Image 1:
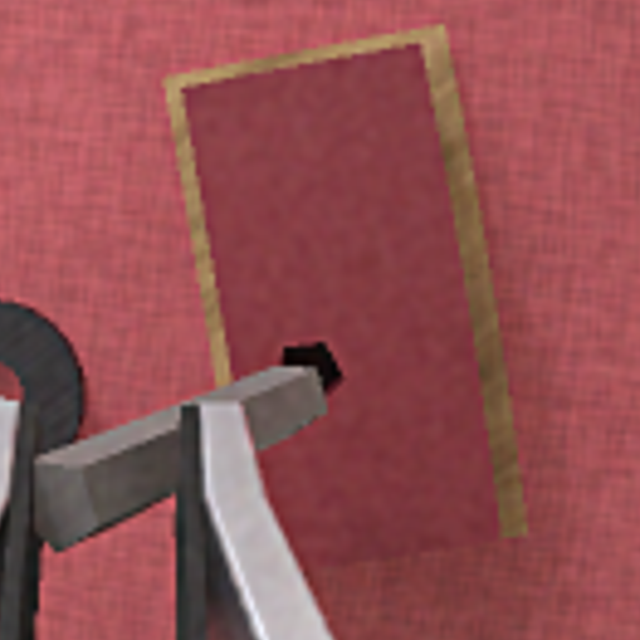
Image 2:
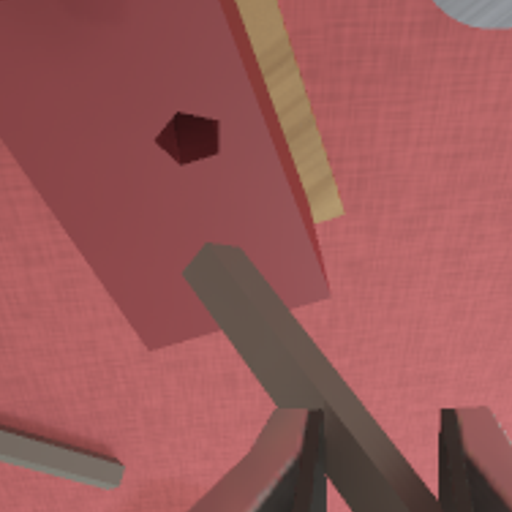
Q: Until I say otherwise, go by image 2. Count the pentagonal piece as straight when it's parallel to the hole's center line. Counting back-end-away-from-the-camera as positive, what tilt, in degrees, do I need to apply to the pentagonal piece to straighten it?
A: 6 degrees

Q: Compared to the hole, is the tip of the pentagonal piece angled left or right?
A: Left.

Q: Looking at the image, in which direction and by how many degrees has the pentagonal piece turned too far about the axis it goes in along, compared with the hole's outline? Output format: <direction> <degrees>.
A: clockwise 10

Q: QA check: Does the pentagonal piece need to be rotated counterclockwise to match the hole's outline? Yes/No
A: Yes

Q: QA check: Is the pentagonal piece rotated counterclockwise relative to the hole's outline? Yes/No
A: No
